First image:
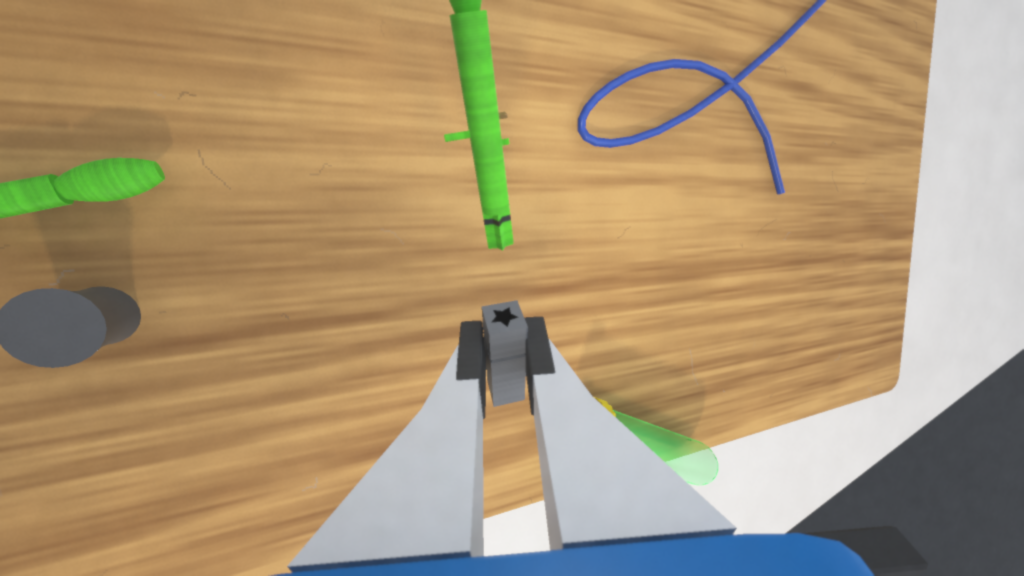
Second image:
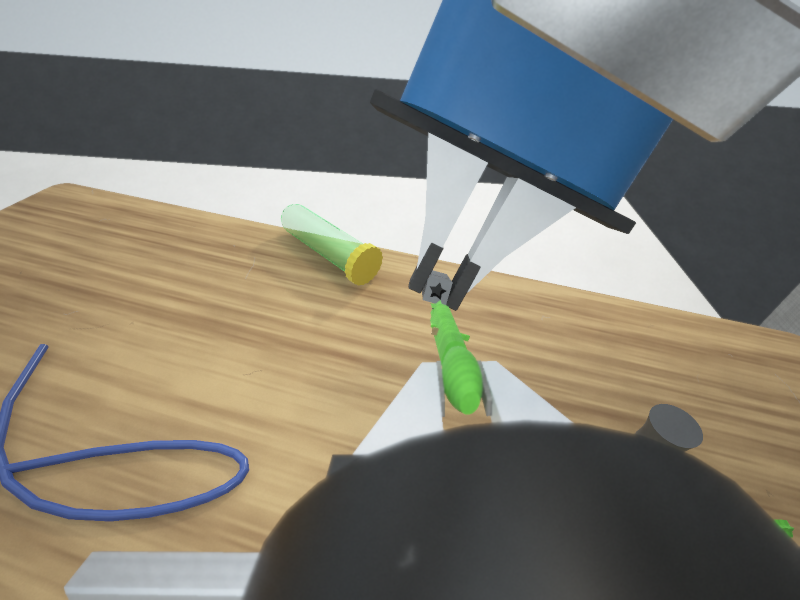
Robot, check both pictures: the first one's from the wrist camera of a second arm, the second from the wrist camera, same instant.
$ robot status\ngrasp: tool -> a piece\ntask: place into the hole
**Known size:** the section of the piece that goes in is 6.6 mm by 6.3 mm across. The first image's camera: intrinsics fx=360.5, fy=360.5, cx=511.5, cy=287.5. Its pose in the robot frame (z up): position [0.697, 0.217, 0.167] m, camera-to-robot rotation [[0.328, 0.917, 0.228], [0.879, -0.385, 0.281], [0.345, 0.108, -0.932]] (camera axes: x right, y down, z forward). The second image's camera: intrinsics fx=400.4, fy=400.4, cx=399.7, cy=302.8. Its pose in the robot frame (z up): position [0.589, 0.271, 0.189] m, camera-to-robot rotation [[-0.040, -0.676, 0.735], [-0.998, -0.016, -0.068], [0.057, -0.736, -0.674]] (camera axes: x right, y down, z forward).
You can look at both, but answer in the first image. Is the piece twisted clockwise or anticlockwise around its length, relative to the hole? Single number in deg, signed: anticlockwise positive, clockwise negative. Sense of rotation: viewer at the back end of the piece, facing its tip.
-3
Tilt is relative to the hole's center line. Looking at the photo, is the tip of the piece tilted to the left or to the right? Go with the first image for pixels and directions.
To the right.
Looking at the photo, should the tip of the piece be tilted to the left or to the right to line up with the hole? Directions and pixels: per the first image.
To the left.
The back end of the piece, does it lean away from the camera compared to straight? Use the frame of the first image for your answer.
Yes
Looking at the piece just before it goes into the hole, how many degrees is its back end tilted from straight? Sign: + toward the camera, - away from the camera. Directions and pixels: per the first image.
-4°
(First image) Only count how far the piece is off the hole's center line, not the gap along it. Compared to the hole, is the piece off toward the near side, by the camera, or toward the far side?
Toward the far side, 3 mm.
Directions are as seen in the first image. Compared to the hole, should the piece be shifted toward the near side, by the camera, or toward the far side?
Toward the near side, 3 mm.
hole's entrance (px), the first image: (504, 316)
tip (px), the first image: (500, 244)
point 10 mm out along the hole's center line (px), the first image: (503, 290)
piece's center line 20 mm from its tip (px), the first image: (489, 166)
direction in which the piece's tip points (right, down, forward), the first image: [0.10, 0.80, 0.60]
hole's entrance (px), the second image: (437, 291)
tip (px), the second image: (437, 307)
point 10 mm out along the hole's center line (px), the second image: (438, 294)
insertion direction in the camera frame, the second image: [0.04, -0.18, 0.98]
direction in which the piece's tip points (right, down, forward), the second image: [-0.01, -0.29, 0.96]
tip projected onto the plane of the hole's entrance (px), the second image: (434, 298)
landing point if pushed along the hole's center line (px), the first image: (501, 308)
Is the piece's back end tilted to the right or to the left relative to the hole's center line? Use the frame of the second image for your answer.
right
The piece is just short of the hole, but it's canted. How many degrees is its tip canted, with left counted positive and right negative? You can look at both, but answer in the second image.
+3°
